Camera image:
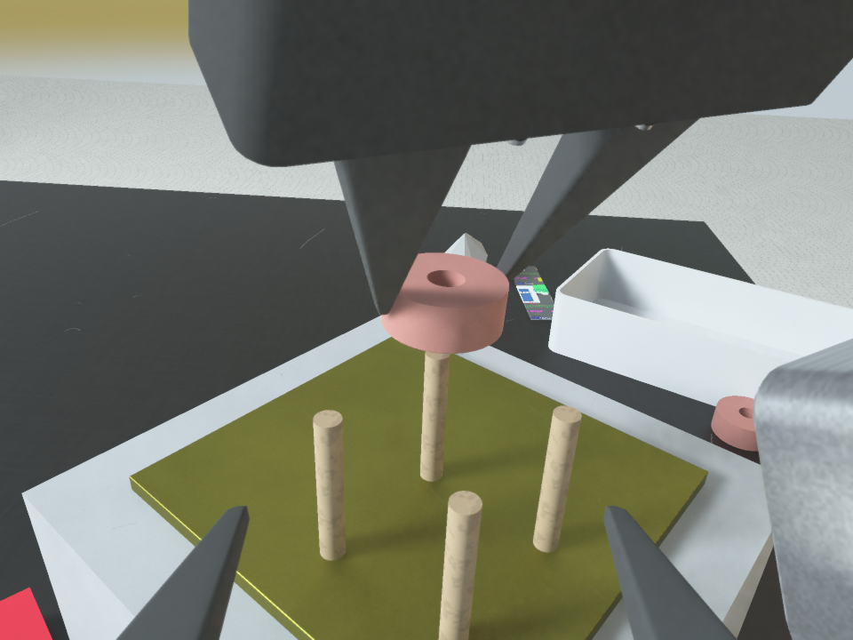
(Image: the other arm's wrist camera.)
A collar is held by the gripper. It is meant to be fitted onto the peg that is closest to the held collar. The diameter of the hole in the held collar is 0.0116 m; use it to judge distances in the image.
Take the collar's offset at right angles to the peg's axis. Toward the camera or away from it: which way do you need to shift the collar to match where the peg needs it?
Away

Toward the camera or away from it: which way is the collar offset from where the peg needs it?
Toward

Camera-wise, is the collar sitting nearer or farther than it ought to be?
nearer

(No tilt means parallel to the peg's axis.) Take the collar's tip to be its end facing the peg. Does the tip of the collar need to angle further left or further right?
Further right

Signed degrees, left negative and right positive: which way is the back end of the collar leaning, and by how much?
+2°

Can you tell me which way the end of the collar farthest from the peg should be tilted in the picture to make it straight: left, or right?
Left

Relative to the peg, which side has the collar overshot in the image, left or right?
Right
